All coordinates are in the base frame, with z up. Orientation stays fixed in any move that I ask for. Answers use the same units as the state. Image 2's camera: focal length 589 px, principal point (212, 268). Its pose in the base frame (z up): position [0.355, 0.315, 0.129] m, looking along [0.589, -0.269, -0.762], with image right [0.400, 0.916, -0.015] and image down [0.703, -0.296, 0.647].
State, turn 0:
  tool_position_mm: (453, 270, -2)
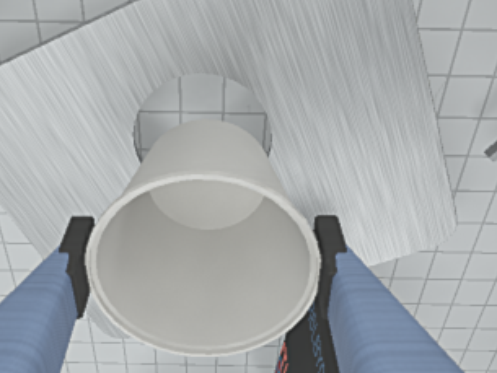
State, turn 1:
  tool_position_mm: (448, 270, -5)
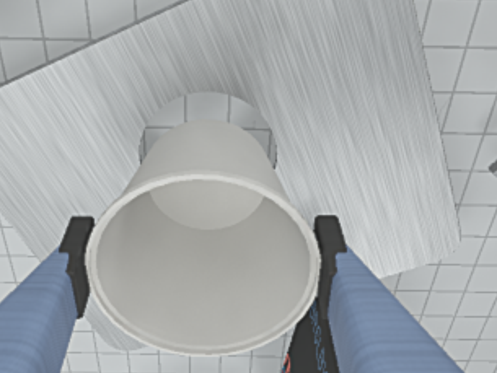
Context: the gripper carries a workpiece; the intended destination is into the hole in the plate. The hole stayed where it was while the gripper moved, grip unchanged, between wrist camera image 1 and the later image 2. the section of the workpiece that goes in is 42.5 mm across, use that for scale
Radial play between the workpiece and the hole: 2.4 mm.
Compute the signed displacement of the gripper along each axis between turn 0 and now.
(-5, 0, -3)
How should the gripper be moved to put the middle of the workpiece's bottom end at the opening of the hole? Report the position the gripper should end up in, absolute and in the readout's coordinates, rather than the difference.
(445, 271, -14)
